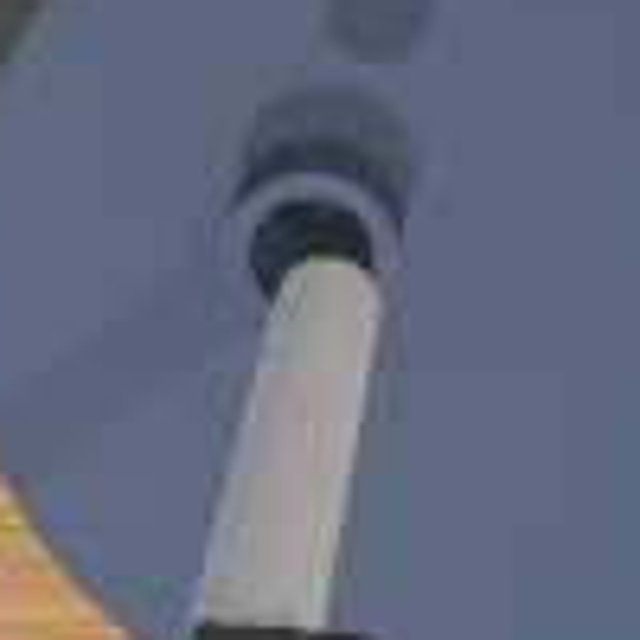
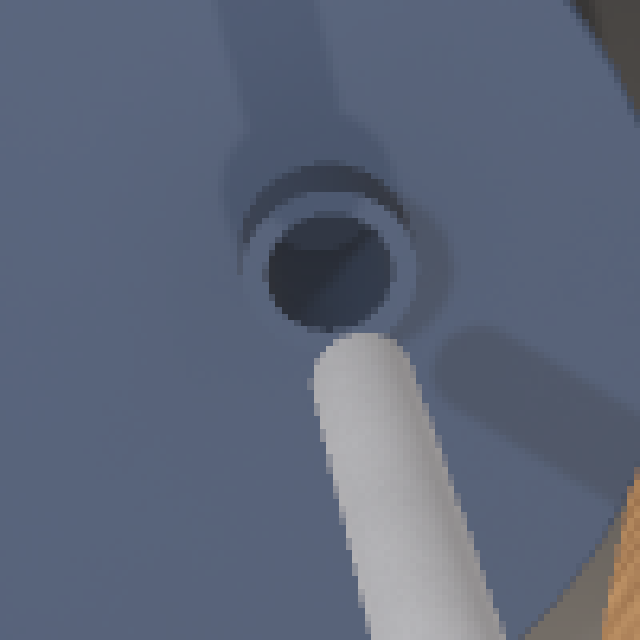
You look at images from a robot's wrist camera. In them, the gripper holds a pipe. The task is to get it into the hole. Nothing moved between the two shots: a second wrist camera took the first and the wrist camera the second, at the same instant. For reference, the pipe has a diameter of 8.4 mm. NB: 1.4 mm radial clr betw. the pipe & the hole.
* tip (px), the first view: (328, 306)
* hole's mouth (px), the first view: (311, 257)
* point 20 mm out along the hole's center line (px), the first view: (294, 366)
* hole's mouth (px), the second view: (329, 273)
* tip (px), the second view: (362, 380)
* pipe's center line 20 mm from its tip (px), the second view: (391, 480)
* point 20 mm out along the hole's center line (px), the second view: (343, 359)
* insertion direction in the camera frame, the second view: [-0.10, -0.58, 0.81]
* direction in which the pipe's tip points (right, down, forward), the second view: [-0.14, -0.57, 0.81]
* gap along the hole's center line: 15.9 mm
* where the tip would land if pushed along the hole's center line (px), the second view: (350, 310)
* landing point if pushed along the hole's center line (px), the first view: (339, 222)
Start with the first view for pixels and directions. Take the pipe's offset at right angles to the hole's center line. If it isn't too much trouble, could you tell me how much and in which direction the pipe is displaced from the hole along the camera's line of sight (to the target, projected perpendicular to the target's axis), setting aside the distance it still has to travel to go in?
3.6 mm toward the camera
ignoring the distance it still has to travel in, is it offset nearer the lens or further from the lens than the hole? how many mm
nearer the lens, 3.6 mm
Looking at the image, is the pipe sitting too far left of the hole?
No
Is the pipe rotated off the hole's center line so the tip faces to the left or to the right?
right
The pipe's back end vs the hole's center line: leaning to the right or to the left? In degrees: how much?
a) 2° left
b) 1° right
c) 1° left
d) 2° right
a
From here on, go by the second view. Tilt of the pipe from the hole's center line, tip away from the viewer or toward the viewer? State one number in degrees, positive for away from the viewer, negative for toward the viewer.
+1
